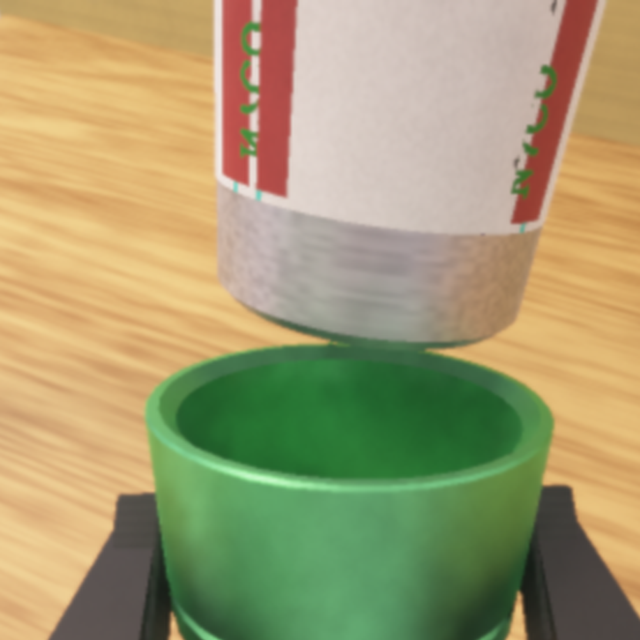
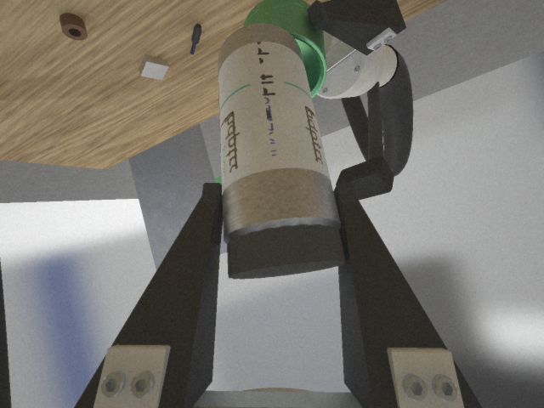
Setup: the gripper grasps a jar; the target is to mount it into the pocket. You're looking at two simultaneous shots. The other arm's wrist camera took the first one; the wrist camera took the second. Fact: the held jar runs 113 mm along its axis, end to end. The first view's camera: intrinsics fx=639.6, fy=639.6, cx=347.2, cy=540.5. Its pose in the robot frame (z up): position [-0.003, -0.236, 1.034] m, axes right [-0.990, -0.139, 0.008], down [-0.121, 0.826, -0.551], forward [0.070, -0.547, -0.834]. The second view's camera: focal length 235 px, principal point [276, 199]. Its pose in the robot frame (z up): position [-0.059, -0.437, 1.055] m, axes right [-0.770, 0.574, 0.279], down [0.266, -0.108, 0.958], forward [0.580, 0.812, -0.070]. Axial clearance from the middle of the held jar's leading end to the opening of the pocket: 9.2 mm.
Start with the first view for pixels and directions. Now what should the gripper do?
Tilt the jar's tail end 5 degrees to the left and 5 degrees further from the camera, pivoting on its leading end. Shift the jar 2.0 mm to the left and 20.2 mm nearer to the camera. Then slide it straight in.
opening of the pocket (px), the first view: [350, 395]
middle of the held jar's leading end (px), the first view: [367, 298]
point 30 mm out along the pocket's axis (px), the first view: [359, 147]
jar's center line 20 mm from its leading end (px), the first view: [386, 154]
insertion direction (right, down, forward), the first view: [-0.03, 0.85, 0.53]
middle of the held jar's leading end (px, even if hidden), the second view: [260, 65]
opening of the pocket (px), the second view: [282, 77]
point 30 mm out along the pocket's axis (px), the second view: [282, 113]
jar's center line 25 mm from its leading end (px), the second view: [264, 98]
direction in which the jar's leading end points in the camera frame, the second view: [-0.12, -0.92, 0.37]
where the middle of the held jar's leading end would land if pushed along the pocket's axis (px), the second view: [260, 54]
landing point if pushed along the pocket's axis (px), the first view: [365, 355]

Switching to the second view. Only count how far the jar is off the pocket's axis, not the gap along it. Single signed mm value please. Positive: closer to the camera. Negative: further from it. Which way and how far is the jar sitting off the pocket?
15.2

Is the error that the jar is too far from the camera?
No
